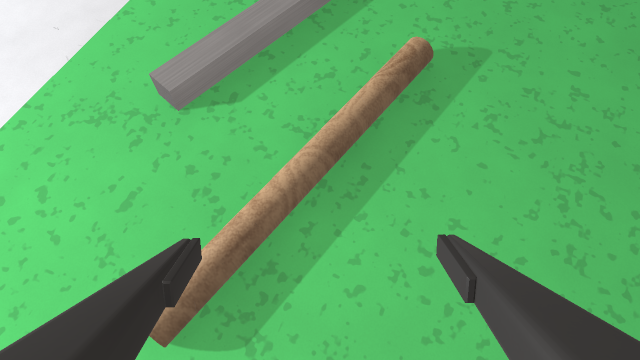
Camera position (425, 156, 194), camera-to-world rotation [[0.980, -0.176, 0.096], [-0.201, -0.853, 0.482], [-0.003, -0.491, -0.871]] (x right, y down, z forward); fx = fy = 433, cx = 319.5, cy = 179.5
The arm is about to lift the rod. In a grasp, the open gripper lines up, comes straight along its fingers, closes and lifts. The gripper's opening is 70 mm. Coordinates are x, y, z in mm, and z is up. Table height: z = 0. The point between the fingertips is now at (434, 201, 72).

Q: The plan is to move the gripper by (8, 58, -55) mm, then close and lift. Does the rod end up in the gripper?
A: No

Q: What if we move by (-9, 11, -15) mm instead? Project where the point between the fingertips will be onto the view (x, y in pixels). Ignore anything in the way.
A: (285, 238)

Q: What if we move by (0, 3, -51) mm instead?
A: (318, 284)

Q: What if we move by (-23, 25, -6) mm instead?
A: (237, 195)

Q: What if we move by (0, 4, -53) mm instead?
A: (317, 282)

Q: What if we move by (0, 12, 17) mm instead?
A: (310, 185)

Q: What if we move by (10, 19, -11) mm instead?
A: (336, 200)

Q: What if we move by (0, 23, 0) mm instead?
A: (304, 180)
